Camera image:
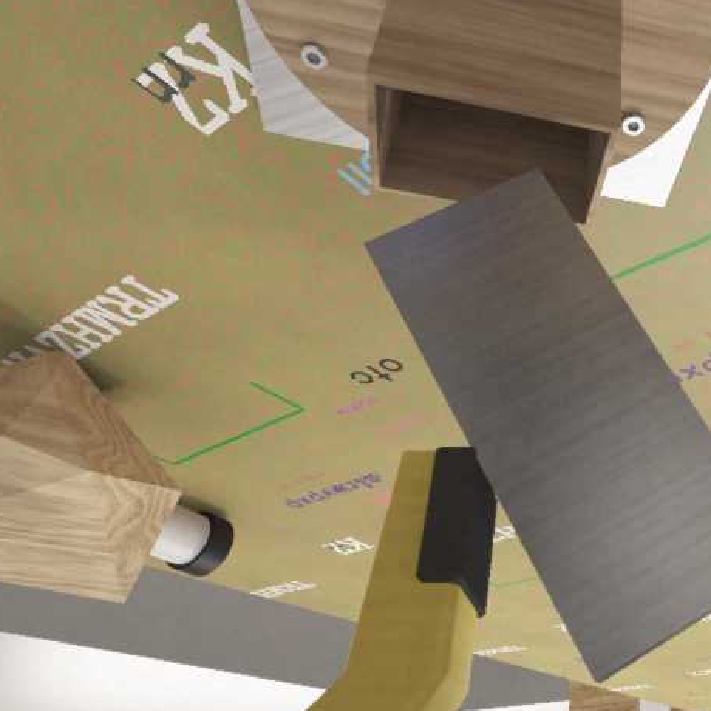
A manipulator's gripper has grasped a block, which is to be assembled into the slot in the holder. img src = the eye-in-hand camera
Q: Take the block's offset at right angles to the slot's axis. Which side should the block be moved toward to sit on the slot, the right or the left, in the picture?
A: right
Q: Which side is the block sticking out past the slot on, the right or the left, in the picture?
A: left
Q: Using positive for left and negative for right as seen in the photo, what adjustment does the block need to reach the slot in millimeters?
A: -2.9 mm
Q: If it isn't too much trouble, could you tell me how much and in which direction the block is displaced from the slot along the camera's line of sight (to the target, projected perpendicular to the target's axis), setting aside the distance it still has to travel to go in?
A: 7.4 mm away from the camera
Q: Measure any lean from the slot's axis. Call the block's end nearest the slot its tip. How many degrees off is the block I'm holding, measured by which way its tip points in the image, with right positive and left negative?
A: -32°
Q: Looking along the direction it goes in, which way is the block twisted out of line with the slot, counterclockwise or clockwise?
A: It's twisted 14° counterclockwise out of line.
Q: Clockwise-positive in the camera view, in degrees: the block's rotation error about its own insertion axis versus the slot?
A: -14°
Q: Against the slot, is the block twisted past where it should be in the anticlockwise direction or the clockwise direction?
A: anticlockwise
